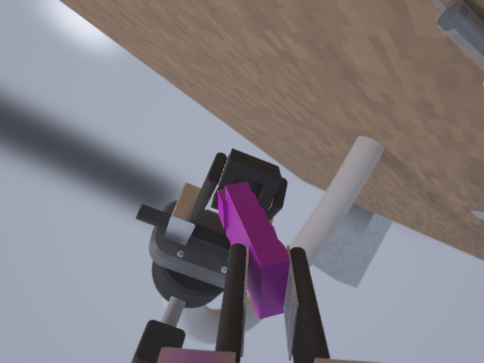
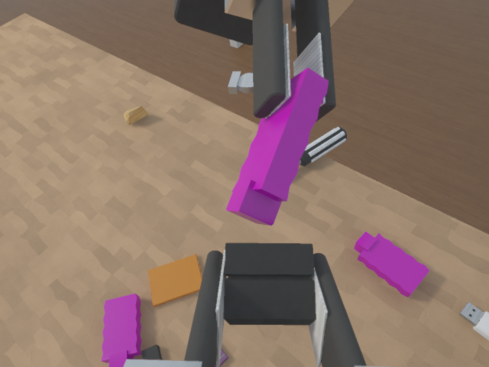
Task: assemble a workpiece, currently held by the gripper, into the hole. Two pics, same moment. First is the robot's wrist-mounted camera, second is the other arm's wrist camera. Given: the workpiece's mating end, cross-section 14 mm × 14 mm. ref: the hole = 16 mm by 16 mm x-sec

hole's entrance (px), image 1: [245, 193]
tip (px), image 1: [232, 199]
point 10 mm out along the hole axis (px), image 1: [245, 201]
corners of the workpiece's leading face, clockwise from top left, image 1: [217, 190], [245, 185], [245, 208], [218, 213]
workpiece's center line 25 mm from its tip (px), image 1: [247, 232]
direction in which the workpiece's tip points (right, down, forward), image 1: [-0.28, -0.51, 0.82]
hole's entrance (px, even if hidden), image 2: [265, 247]
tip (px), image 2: [248, 217]
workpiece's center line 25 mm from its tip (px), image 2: [271, 156]
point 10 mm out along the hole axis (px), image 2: [265, 220]
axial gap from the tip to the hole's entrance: 1.06 cm
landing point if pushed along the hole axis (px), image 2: [248, 247]
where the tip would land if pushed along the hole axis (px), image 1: [233, 191]
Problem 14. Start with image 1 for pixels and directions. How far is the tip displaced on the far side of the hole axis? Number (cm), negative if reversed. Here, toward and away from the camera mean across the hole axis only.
-0.05
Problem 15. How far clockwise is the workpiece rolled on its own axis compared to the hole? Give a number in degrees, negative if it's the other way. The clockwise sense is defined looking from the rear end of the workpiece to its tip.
-23
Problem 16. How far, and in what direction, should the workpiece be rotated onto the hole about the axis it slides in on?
23 degrees clockwise
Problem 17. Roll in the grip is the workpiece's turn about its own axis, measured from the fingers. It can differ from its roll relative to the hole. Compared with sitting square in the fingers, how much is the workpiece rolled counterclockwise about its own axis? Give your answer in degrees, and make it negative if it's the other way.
2
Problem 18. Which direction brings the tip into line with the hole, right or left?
right
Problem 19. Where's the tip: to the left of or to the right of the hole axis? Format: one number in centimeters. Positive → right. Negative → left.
-0.65
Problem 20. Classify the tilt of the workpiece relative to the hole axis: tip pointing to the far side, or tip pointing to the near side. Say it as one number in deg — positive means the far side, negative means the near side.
-11
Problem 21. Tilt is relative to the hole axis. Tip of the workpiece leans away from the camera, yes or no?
No
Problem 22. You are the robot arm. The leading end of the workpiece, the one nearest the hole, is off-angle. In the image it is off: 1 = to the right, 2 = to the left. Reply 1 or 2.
2
